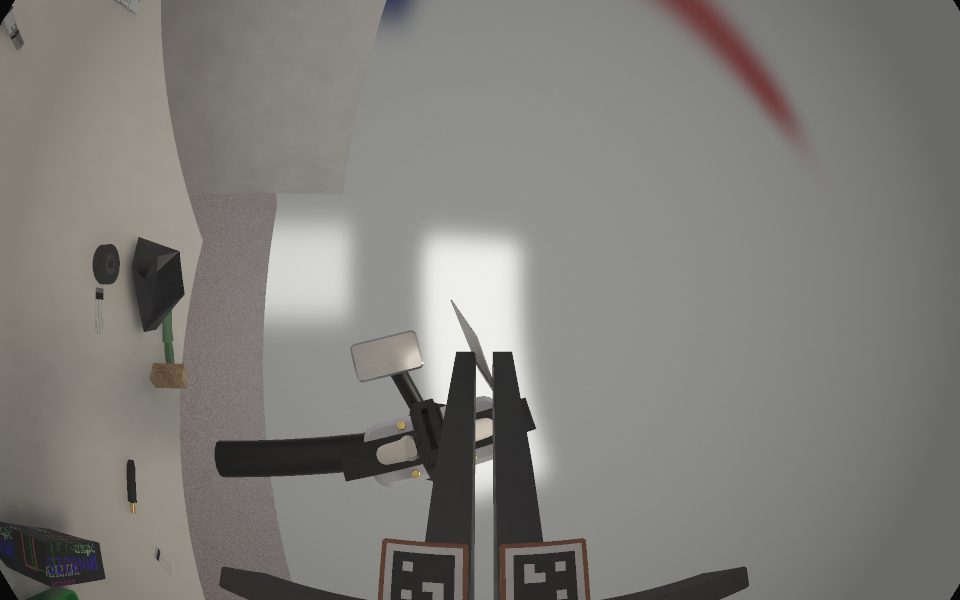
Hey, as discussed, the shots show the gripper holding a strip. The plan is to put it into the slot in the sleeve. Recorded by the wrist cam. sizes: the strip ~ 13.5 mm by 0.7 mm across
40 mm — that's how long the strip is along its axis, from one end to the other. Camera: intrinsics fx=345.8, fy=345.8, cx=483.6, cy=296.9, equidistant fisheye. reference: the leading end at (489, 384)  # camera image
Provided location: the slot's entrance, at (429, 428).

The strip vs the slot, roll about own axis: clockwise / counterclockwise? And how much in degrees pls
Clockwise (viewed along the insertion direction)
10° counterclockwise
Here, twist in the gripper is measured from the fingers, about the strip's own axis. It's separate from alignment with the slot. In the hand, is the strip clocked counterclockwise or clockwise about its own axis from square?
Counterclockwise
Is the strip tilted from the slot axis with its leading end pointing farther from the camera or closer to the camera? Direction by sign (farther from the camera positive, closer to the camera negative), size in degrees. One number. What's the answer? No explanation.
5
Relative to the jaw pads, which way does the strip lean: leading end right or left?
Right
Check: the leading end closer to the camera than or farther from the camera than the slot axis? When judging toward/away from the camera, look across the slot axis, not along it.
Farther
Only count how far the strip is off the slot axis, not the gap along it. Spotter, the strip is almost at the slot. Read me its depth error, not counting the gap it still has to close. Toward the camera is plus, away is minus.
-12.5 mm
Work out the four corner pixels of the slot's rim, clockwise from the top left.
(420, 409), (426, 407), (438, 447), (432, 449)
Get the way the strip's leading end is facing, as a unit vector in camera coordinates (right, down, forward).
[0.17, 0.61, 0.77]
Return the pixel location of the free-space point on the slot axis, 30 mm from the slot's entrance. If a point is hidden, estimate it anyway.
(413, 380)
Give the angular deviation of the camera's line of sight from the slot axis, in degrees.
25
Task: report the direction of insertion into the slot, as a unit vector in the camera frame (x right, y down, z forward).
[0.00, 0.70, 0.71]
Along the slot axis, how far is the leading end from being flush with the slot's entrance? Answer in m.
0.0016 m
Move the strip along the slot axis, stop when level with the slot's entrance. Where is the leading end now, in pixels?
(489, 387)
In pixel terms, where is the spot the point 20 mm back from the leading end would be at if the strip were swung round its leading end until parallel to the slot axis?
(490, 349)
